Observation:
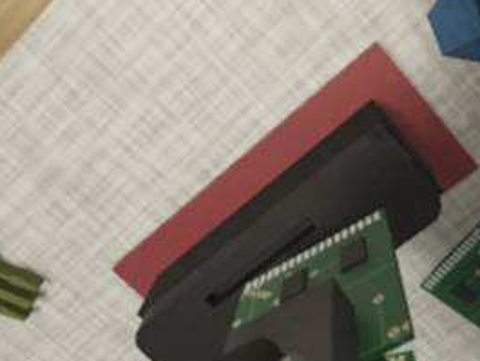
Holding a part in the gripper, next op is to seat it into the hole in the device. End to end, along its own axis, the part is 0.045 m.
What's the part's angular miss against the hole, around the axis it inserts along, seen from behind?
8.4 degrees clockwise
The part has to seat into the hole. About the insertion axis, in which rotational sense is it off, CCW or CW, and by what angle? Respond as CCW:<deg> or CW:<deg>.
CW:8.4
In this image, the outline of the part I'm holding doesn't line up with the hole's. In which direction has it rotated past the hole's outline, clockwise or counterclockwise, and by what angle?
Clockwise, 8.4°.
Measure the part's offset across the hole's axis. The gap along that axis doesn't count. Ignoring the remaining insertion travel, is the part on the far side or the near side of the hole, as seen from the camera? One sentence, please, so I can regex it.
It is on the near side.
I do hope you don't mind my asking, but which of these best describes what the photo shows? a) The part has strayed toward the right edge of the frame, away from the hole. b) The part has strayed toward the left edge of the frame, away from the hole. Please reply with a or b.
a
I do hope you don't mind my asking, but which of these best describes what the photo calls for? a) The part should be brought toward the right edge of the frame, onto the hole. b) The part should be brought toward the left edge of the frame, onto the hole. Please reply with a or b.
b
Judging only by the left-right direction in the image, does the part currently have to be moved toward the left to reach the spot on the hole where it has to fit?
Yes
